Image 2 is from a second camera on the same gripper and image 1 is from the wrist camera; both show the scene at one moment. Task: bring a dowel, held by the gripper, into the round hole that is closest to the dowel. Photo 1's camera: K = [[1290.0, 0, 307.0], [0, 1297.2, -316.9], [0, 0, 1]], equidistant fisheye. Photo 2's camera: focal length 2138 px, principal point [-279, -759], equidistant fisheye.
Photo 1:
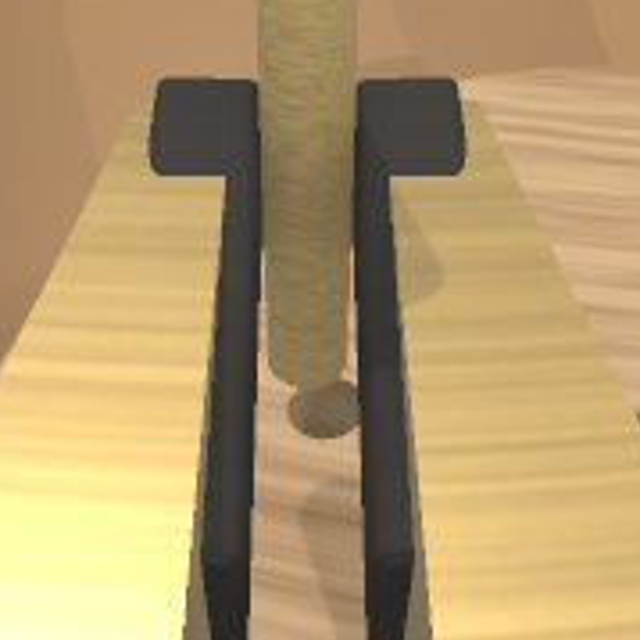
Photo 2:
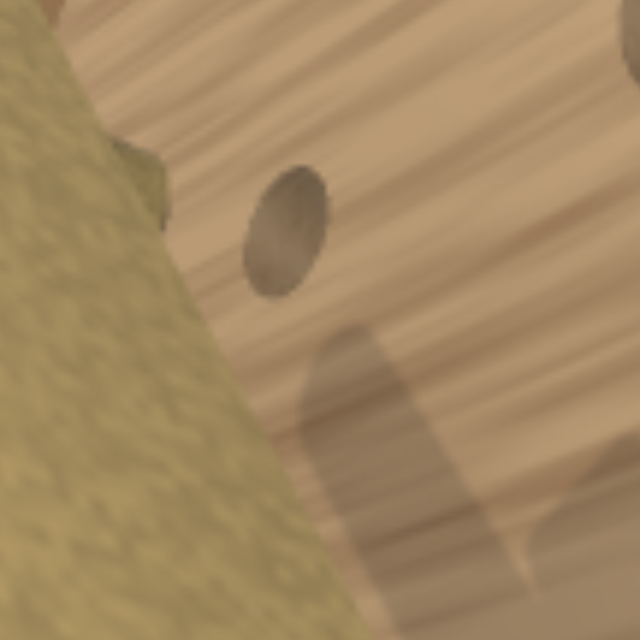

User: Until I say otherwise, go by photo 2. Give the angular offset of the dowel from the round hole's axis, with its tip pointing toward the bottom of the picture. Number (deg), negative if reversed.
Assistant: +5.4

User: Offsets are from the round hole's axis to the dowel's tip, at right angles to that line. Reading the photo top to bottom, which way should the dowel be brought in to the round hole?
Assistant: Toward the top

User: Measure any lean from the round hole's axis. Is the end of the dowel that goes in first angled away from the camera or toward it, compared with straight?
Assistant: away

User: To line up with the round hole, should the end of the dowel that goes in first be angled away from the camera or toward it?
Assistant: toward
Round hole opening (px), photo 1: [326, 407]
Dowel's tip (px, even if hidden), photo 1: [307, 363]
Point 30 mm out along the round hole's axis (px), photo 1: [272, 150]
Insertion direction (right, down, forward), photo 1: [0.13, 0.91, 0.39]
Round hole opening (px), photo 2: [285, 232]
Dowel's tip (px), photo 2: [135, 220]
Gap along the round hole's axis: 8.1 mm
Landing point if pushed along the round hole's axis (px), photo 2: [284, 259]
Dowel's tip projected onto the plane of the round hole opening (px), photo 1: [320, 420]

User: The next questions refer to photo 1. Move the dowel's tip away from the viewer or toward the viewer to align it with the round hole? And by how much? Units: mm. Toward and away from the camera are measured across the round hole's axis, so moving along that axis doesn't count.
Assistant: Away, 1.1 mm
